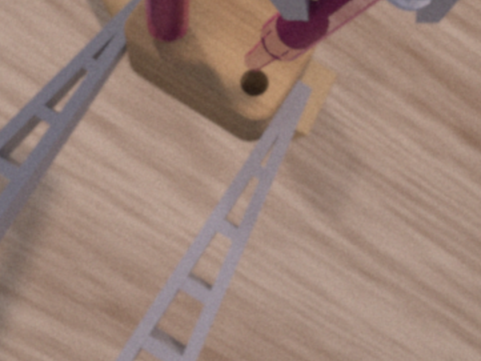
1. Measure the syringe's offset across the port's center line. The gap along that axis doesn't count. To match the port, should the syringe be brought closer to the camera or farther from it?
Farther

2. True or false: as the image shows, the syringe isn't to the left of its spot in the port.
False

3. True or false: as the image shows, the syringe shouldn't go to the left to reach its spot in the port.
True

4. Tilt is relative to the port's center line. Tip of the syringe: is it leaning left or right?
Left.

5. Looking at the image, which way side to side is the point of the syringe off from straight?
Left
